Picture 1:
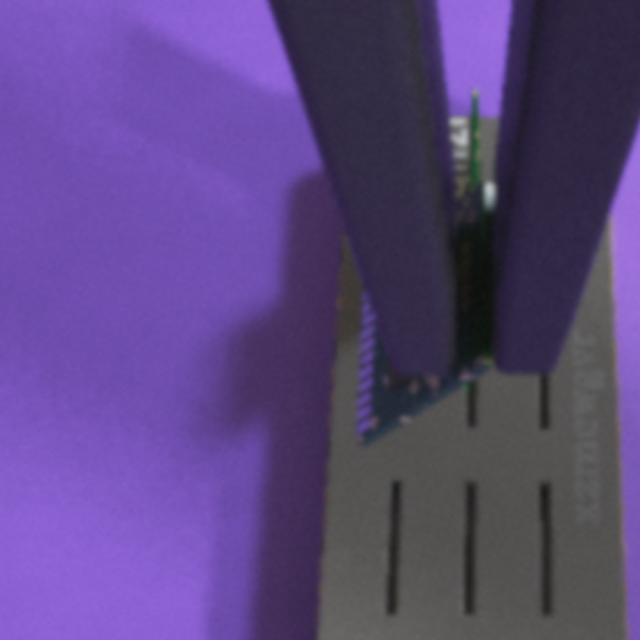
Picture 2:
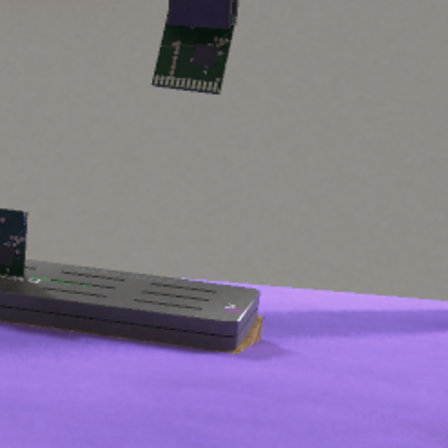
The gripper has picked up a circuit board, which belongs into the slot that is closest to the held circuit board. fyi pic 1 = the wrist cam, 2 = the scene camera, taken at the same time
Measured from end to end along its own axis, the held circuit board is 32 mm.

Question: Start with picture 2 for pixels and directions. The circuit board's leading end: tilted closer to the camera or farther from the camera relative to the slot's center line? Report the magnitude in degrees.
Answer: Closer, 31.4°

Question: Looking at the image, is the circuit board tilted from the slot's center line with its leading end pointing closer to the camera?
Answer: Yes

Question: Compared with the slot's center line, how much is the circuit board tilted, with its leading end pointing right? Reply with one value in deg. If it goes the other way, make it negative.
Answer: -7.2

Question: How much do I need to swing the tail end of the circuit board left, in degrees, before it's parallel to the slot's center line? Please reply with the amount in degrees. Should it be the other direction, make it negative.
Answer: 7.2
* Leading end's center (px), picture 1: (364, 360)
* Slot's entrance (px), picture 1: (392, 546)
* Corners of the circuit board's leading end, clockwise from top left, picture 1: (363, 277), (373, 280), (365, 447), (355, 444)
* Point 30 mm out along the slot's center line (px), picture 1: (384, 490)
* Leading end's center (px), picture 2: (185, 89)
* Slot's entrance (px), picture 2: (167, 304)
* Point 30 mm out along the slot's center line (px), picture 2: (174, 227)
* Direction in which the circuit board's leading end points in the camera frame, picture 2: [-0.21, 0.95, -0.23]
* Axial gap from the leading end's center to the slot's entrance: 81 mm
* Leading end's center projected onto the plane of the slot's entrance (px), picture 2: (167, 304)
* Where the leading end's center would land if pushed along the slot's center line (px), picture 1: (393, 546)

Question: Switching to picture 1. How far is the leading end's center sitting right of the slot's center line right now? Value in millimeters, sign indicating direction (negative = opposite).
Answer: 0
